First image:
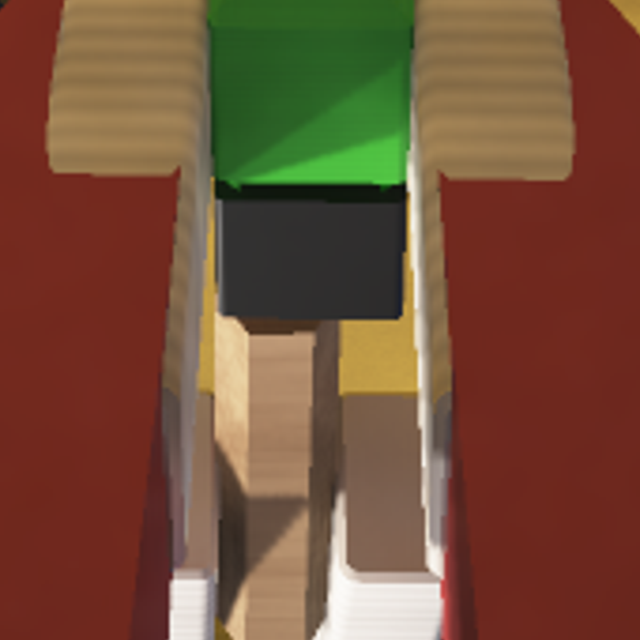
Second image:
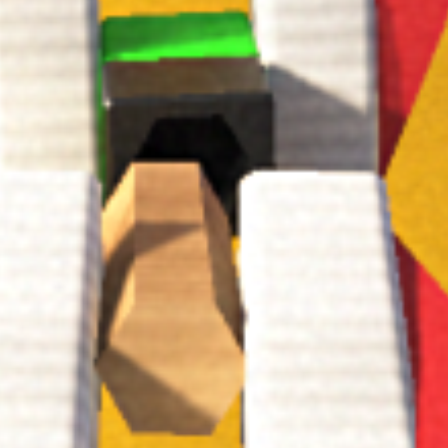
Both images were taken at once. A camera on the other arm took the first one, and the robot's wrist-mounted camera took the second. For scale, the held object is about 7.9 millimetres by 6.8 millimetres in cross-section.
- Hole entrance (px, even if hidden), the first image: (310, 260)
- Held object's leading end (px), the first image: (278, 293)
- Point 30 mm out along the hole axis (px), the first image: (308, 574)
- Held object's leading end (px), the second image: (164, 216)
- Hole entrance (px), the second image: (191, 169)
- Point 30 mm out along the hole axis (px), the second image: (219, 345)
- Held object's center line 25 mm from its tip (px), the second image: (171, 342)
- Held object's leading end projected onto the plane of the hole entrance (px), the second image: (161, 193)
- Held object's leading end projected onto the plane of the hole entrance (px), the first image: (278, 241)
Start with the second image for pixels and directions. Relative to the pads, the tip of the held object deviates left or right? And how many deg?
Left, 1°
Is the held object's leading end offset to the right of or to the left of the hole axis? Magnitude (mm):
Left, 2.1 mm
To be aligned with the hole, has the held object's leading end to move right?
Yes
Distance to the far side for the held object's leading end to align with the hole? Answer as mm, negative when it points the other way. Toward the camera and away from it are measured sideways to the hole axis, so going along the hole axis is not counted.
-1.3
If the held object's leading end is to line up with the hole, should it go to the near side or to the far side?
Near side
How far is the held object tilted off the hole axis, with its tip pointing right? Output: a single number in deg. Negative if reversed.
1
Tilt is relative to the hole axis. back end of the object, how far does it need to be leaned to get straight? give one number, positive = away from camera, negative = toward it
+4°
